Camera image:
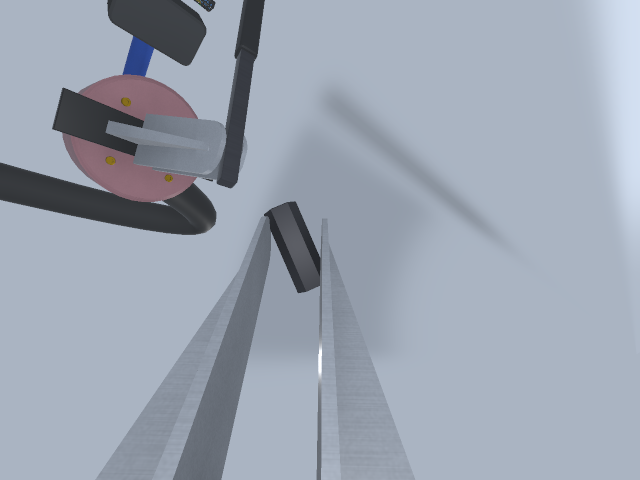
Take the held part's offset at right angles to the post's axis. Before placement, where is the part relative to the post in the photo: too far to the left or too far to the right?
It's too far to the right.

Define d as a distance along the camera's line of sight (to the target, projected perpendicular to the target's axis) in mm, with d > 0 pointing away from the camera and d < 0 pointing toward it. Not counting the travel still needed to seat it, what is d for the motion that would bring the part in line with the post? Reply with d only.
-7.3

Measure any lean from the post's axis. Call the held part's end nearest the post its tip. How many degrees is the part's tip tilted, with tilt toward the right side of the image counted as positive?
-29°

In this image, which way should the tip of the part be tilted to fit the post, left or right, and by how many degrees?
Right, 29 degrees

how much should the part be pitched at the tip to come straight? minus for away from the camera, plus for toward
-13°
